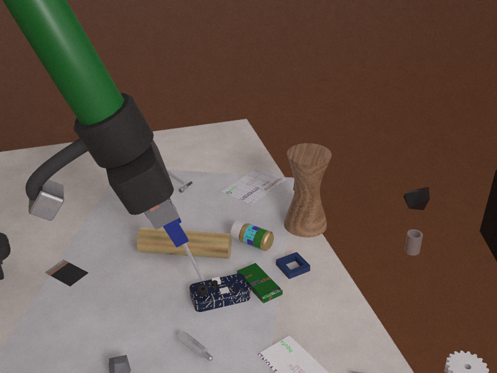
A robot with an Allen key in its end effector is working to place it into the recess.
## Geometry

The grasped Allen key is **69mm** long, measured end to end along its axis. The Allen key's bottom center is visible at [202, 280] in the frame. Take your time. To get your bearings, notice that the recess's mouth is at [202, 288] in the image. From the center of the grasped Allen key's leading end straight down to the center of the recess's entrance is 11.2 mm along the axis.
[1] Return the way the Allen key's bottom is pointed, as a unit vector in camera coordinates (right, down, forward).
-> [0.39, 0.86, 0.33]
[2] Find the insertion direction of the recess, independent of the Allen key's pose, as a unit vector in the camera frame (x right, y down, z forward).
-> [0.01, 0.84, 0.54]
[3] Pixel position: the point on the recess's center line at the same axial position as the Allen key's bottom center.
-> [202, 280]
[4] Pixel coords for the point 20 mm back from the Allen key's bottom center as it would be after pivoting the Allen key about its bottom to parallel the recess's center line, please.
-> [201, 265]
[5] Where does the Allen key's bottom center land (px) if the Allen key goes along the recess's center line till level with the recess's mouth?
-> [203, 287]
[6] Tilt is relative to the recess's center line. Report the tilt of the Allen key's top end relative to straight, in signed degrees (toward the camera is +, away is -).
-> -14°
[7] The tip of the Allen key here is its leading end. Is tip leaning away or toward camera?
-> toward
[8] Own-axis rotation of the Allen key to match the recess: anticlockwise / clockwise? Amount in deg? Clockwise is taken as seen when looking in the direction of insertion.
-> Can't tell exactly from this view: somewhere between 68° clockwise and 13° anticlockwise. I'd look again from closer, or from another side.
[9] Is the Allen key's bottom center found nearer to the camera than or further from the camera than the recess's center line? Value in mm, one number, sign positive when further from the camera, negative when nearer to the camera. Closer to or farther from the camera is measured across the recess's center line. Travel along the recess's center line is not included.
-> 0.7
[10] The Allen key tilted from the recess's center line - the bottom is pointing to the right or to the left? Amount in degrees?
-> 21° right
